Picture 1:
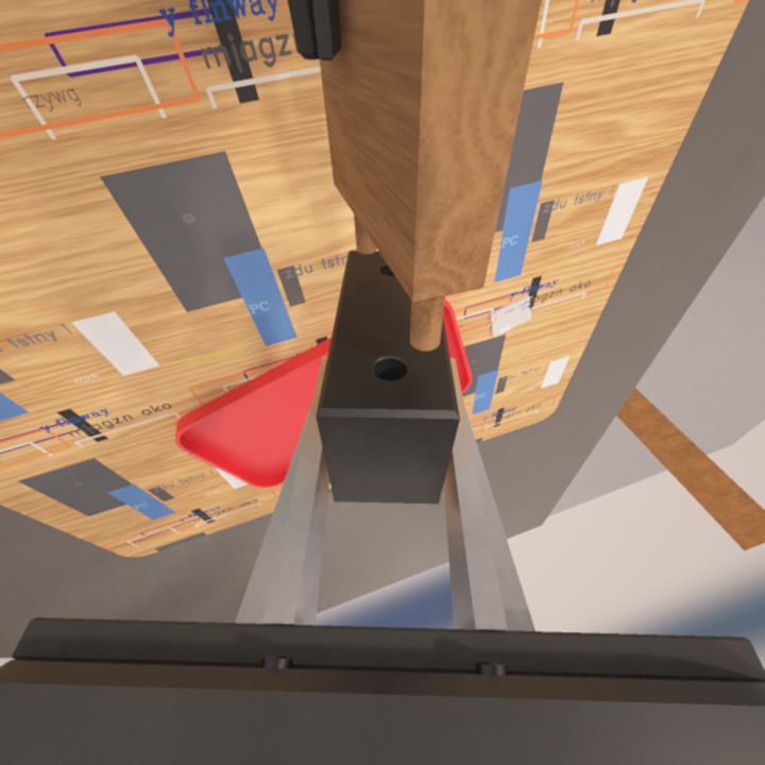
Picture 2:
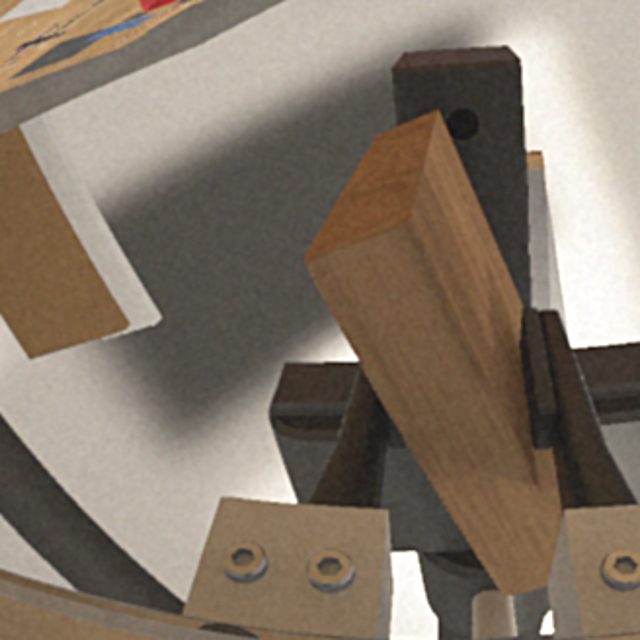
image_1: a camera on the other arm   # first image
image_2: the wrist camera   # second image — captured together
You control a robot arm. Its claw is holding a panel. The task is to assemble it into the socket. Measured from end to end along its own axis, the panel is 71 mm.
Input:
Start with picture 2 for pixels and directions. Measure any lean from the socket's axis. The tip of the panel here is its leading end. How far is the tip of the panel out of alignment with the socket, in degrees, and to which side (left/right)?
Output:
2 degrees, right
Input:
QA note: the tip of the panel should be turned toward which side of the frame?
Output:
Left
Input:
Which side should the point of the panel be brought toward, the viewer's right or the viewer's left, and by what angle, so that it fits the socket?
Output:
The viewer's left, 2°
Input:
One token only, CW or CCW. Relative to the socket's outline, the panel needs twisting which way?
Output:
CW
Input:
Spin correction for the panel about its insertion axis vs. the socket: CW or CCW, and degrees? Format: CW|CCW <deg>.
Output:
CW 19
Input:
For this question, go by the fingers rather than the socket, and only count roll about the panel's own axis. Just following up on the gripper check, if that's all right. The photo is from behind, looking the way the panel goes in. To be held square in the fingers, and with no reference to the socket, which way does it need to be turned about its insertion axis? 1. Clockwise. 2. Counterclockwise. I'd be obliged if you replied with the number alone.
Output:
1
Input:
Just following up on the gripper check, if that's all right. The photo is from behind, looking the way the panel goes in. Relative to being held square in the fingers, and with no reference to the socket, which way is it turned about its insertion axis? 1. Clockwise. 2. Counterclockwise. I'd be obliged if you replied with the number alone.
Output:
2
